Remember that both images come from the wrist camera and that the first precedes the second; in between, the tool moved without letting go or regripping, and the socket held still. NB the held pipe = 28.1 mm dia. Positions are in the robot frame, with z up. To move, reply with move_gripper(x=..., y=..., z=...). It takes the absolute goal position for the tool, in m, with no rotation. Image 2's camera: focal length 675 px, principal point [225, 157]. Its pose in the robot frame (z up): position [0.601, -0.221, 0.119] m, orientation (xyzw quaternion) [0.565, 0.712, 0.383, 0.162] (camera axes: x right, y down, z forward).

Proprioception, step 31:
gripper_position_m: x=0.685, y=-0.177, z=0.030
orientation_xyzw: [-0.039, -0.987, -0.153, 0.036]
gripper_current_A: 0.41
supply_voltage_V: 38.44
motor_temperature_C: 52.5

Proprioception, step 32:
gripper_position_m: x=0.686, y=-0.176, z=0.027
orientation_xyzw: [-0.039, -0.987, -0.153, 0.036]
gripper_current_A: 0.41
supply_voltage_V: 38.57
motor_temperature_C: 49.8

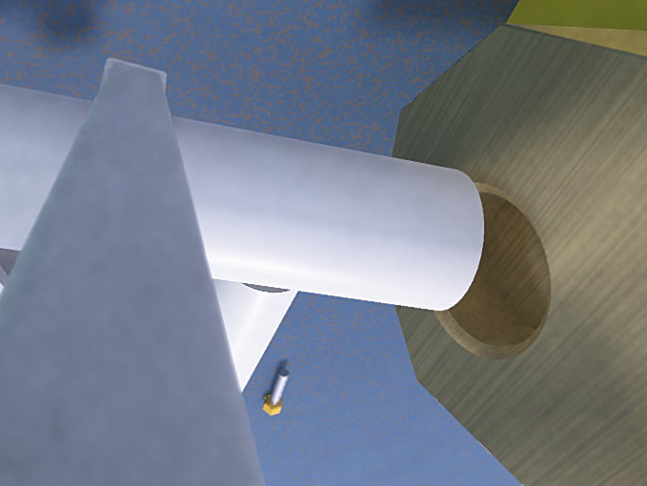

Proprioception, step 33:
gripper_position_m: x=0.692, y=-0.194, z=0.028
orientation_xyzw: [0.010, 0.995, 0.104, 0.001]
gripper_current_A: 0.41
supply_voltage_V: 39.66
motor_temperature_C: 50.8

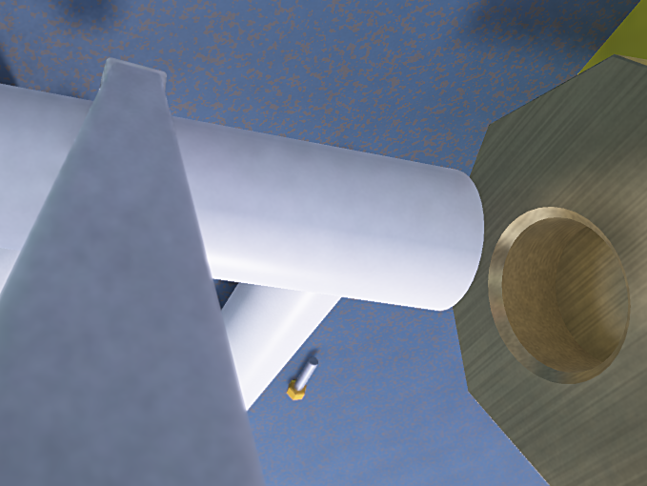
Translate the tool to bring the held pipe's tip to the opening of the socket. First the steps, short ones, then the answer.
Now at x=0.692, y=-0.194, z=0.028
Move by x=0.000, y=0.020, z=0.013
x: 0.692 + 0.000 = 0.692
y: -0.194 + 0.020 = -0.174
z: 0.028 + 0.013 = 0.041
Answer: move_gripper(x=0.692, y=-0.174, z=0.041)
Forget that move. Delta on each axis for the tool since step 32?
x=0.006, y=-0.018, z=0.001
